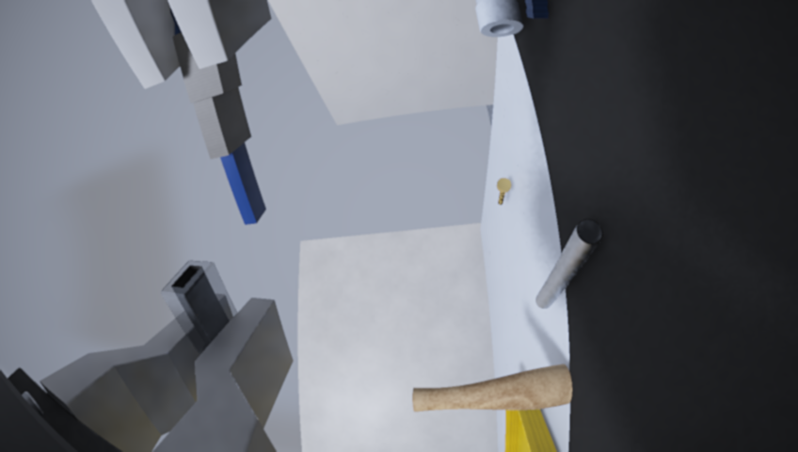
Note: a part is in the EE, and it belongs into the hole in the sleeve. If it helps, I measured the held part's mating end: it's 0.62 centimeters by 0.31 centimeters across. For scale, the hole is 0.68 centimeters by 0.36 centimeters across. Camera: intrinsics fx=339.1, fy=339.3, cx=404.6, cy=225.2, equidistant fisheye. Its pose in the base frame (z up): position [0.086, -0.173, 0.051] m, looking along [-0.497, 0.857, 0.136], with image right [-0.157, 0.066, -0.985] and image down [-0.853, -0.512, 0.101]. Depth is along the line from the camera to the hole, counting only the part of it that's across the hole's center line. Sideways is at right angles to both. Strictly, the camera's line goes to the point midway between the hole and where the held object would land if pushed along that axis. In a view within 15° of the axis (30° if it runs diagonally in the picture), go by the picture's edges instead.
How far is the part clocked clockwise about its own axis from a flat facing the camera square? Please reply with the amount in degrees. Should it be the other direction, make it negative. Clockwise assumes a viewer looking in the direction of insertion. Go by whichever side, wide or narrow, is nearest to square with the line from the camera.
32

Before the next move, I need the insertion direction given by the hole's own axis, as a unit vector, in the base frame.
[-1.00, 0.00, 0.07]

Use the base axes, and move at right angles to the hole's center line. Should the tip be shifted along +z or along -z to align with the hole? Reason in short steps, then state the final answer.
Move right ≈ -18.3 mm, along [-0.06, 0.66, -0.75]
Move to the far side ≈ -10.1 mm, along [0.05, 0.75, 0.66]
z: -18.3 × -0.75 + -10.1 × 0.66 = 7.1 mm
=> +z

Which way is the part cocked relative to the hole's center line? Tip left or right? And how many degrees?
3° right

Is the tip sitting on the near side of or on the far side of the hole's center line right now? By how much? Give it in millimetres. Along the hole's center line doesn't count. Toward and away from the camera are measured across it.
10.1 mm to the far side

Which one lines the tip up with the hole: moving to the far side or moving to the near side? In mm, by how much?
10.1 mm to the near side

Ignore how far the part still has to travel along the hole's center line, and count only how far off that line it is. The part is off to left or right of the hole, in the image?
Right

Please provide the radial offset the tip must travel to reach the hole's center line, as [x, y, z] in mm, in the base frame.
[0.5, -19.7, 7.0]

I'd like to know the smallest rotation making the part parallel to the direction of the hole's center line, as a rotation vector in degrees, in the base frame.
[0, 2, 1]

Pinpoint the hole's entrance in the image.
(186, 276)

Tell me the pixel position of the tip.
(256, 217)

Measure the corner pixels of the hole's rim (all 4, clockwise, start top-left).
(189, 265), (202, 266), (183, 288), (170, 286)

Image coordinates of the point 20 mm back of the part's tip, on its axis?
(227, 131)

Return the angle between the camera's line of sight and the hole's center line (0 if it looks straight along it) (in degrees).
62

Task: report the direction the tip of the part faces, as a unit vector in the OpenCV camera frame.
[0.13, 0.84, 0.52]

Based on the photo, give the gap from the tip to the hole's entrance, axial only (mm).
1.1

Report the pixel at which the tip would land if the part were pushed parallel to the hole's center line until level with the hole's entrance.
(257, 221)

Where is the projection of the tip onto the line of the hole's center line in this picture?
(184, 271)

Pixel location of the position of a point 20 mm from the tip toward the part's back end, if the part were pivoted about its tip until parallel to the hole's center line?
(231, 130)

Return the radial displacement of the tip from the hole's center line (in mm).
21.0
